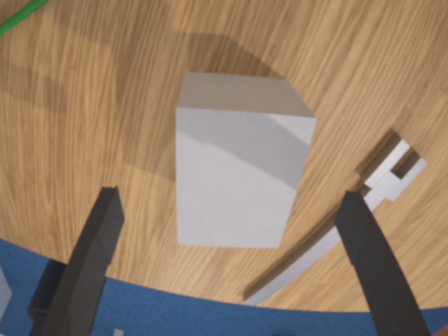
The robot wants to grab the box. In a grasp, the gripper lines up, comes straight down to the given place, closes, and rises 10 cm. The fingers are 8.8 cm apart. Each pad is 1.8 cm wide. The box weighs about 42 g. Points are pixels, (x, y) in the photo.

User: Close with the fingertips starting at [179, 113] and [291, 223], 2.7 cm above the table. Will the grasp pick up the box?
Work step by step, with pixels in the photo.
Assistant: Way in: a finger hits the box at [175, 133].
Answer: No.
